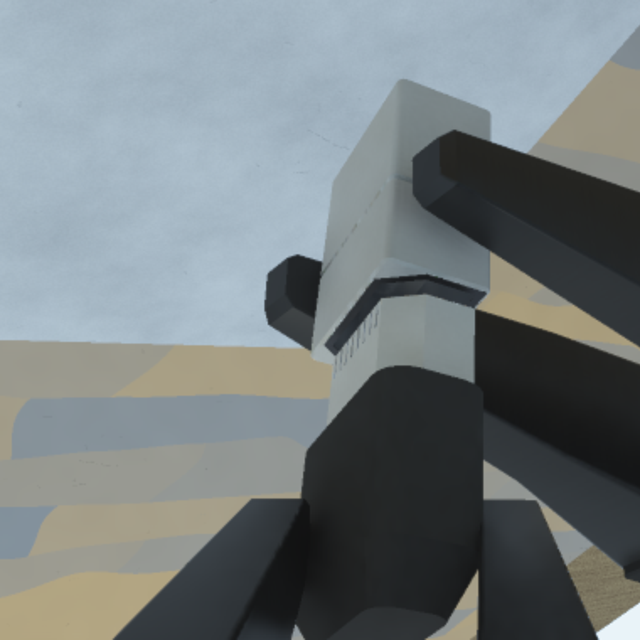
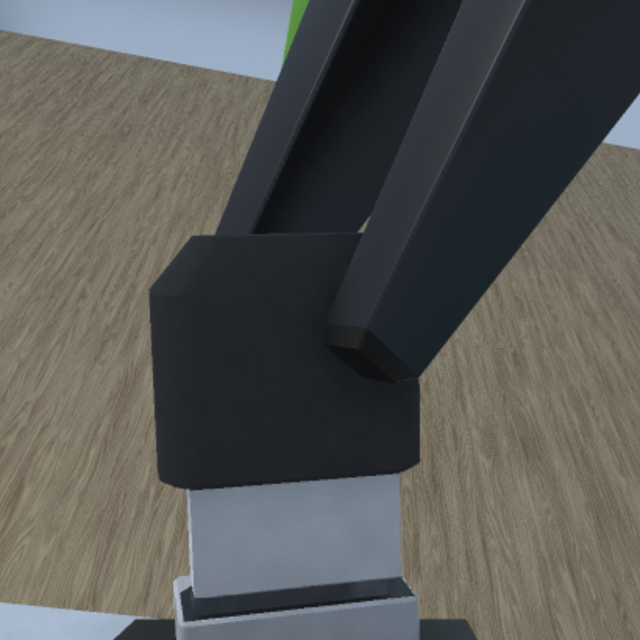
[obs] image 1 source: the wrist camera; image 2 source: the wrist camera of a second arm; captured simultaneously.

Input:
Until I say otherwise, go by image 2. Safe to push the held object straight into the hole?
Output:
Yes. It's lined up and straight, so guide it straight in.
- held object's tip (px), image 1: (396, 339)
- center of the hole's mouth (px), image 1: (396, 327)
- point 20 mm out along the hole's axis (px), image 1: (387, 460)
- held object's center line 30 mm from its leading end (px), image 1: (382, 552)
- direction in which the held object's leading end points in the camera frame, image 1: [0.00, -0.77, 0.64]
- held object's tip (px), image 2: (292, 571)
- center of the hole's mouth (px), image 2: (292, 586)
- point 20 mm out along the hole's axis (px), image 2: (287, 422)
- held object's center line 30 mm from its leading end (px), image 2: (284, 321)
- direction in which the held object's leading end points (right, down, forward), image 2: [0.01, 0.99, 0.14]
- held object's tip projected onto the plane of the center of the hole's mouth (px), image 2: (292, 586)
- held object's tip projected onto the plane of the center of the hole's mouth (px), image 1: (397, 327)
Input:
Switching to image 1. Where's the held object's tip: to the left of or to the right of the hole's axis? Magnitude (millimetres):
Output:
right, 0.1 mm
